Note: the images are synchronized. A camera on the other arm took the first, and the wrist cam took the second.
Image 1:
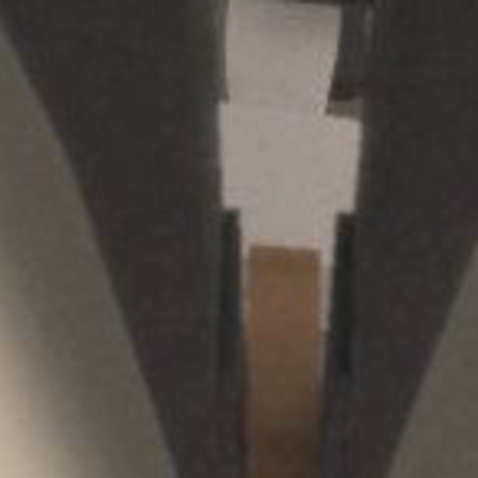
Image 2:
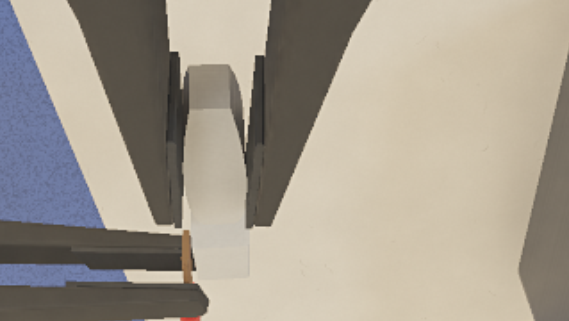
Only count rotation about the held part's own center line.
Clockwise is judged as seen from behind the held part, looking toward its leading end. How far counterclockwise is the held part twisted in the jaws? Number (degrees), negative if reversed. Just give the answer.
3

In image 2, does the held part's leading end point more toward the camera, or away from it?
Away

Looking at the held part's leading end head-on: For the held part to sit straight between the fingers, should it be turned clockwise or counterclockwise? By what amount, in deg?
3° counterclockwise
